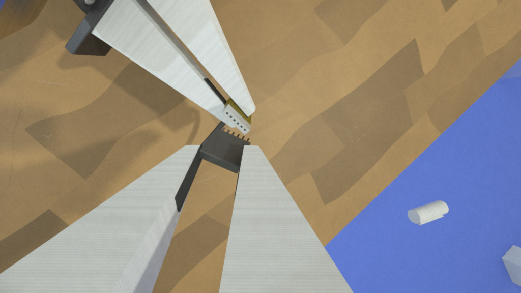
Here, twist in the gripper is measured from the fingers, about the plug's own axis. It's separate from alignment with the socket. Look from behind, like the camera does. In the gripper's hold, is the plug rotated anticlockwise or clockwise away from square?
It's rotated clockwise by 22 degrees.
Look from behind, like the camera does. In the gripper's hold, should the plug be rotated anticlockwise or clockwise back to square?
It should be rotated anticlockwise by 22 degrees.
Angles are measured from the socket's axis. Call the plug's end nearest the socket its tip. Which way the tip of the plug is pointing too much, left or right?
It points too much to the right.
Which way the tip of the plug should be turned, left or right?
It should be turned to the left.
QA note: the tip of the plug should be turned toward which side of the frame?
Left
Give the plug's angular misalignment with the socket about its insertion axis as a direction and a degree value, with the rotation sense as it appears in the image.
anticlockwise 25 deg
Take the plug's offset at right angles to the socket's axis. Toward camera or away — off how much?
1 mm away from the camera.
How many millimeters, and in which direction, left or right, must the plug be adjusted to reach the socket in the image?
2 mm, left
